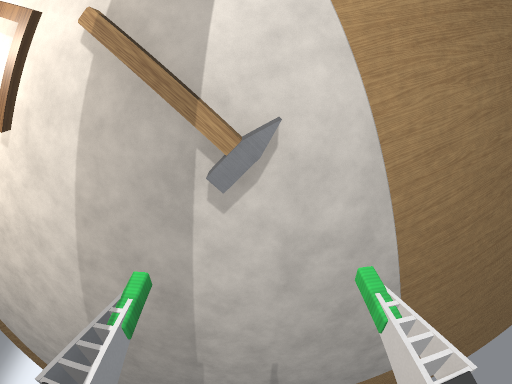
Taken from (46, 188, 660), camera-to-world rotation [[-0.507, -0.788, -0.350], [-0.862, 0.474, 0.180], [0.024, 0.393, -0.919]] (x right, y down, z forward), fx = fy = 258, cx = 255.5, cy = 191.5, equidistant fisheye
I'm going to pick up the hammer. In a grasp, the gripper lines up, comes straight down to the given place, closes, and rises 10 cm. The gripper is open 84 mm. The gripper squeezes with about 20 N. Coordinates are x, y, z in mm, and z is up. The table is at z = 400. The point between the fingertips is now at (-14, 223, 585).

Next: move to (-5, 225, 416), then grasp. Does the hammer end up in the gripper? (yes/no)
yes
